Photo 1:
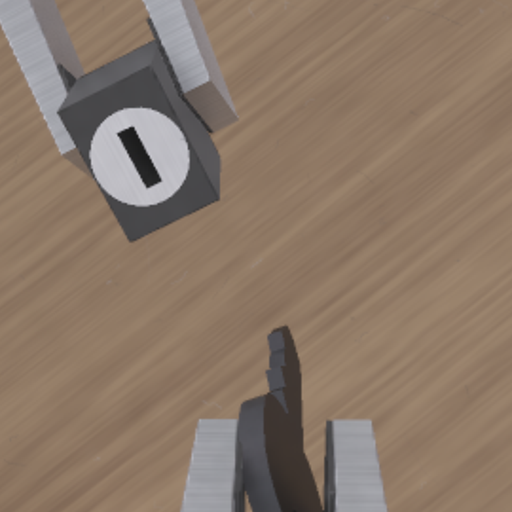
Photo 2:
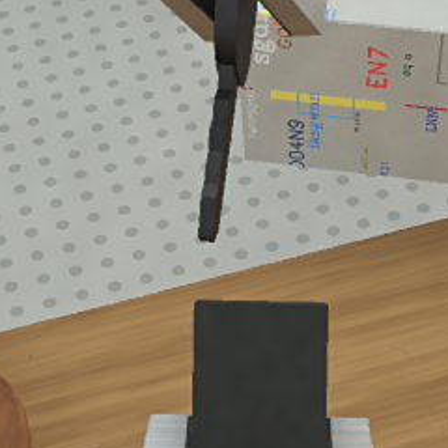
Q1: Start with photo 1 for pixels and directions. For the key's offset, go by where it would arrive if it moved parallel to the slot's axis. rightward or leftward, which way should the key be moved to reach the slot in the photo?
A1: leftward

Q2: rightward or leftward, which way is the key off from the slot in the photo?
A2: rightward

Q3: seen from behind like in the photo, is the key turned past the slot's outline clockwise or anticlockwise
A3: clockwise

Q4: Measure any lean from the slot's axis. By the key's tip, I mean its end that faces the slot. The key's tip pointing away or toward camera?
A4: toward

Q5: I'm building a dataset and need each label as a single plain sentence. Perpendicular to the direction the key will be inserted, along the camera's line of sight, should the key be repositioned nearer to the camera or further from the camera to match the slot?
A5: It should be repositioned nearer to the camera.

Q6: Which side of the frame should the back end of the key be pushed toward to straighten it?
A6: Right

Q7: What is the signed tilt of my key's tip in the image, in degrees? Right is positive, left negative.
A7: 2°
